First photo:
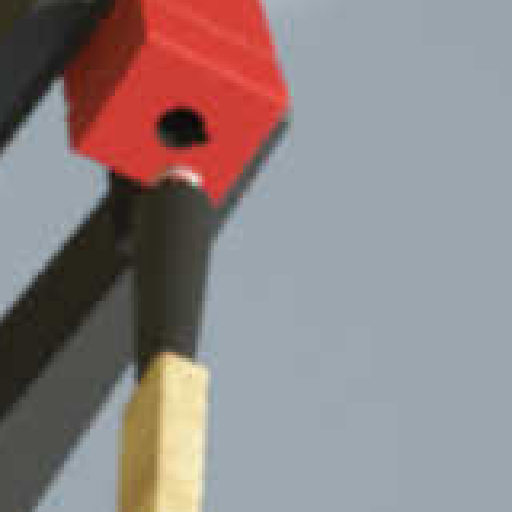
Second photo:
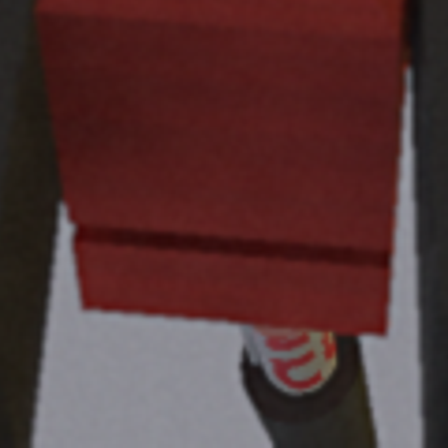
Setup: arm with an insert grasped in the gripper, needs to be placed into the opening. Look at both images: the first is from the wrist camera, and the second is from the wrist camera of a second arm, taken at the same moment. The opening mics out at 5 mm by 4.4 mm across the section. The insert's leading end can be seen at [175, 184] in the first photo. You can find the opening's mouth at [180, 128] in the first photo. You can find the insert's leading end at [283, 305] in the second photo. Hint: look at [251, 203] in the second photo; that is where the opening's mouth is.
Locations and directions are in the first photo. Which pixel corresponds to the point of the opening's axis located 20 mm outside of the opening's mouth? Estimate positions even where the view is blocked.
[208, 274]
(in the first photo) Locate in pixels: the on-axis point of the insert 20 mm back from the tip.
[167, 326]
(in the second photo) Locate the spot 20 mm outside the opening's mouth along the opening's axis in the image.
[261, 407]
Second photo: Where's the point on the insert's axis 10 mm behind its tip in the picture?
[315, 403]
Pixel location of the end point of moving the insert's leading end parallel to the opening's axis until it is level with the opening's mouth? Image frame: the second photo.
[280, 210]
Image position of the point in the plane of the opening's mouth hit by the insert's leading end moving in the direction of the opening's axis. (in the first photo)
[164, 124]
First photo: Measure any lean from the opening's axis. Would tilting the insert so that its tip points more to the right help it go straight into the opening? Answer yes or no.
no
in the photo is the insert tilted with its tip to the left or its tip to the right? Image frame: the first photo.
right
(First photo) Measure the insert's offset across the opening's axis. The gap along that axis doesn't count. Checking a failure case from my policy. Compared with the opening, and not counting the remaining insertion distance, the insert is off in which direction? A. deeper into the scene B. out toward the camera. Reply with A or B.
B
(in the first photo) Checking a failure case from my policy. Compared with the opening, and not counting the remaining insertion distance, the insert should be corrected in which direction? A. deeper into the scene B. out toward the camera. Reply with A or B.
A
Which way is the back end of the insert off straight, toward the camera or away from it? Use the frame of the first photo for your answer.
Toward the camera, by 6°.
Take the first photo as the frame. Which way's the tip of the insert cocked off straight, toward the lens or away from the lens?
Away
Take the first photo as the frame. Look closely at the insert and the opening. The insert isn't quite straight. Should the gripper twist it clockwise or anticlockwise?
clockwise
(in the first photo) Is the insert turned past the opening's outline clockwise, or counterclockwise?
counterclockwise
